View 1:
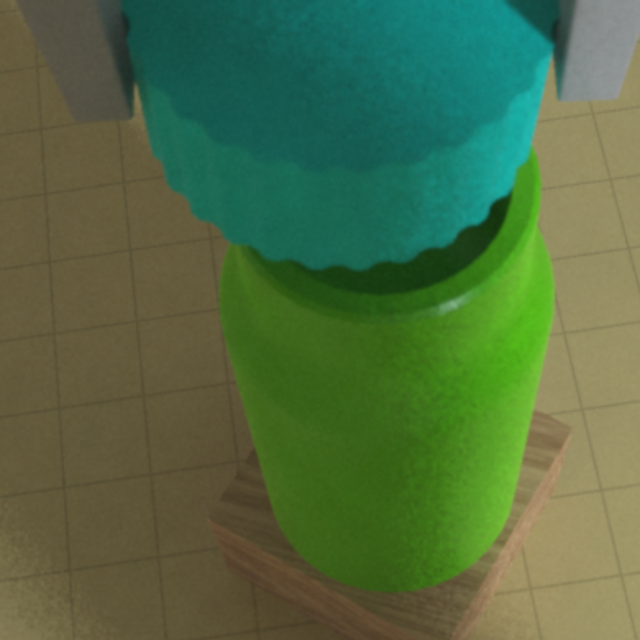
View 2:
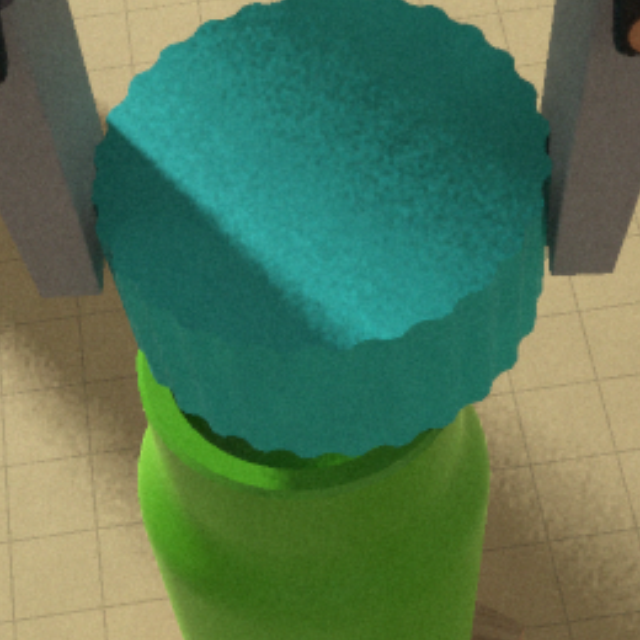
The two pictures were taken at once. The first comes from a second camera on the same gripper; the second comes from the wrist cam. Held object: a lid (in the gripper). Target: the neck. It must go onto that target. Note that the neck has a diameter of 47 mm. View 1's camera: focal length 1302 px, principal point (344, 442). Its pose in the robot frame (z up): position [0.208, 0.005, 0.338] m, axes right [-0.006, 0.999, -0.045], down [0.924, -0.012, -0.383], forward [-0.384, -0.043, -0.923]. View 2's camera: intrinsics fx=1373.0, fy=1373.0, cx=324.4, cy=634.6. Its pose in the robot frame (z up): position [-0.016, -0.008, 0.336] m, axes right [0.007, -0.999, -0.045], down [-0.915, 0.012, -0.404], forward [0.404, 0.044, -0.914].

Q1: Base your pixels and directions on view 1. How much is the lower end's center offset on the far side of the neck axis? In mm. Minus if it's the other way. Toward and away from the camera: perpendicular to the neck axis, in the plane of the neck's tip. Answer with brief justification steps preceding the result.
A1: View 1: lower end at (340, 100), neck at (382, 180)
View 2: lower end at (334, 279), neck at (300, 351)
Let g be the gap along the axis, d the offset away from view 1's camera, and s the offset to the right in view 1
s ≈ -5.3 mm
In view 1 it looks 11.0 mm out along the axis: 0.56 g + 0.83 d + 0.02 s = 11.0
In view 2 it looks 8.6 mm out along the axis: 0.58 g - 0.81 d + 0.04 s = 8.6
Solving: g = 17.4 mm, d = 1.6 mm
Final answer: +1.6
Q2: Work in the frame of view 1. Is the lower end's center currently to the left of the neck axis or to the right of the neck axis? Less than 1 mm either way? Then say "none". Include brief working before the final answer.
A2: Lower end at (340, 100), neck at (382, 180)
Gap along the axis ≈ 17.4 mm
Pushed straight on, it lands at (346, 173)
Its miss has a component of 35.7 px left
Scale that way ≈ 6.74 px/mm
Offset = 35.7 / 6.74 = 5.3 mm
Final answer: left
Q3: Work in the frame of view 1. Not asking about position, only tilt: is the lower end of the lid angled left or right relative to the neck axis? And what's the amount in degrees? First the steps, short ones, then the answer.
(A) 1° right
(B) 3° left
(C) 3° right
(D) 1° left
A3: Lower end at (340, 100)
10 mm back along its center line: (340, 51)
If it were straight, that would be at (337, 51)
The difference has a component of 3.8 px right
At about 7.74 px/mm, that's 3.8 / 7.74 = 0.5 mm
Its top leans asin(0.5 / 10) = 3° that way, so its lower end points left
Final answer: B
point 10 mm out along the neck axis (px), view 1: (381, 140)
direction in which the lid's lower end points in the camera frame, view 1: [0.00, 0.39, 0.92]
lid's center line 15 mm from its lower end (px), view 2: (322, 199)
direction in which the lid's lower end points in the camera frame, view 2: [0.09, 0.40, 0.91]
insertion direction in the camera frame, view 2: [0.04, 0.40, 0.91]
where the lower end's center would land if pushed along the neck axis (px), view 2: (338, 359)
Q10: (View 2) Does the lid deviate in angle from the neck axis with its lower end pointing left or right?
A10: right
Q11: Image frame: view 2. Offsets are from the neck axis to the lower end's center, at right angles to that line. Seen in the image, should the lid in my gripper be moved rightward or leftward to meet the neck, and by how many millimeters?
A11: Leftward, 5.2 mm
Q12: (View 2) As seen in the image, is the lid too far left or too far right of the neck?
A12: Too far right
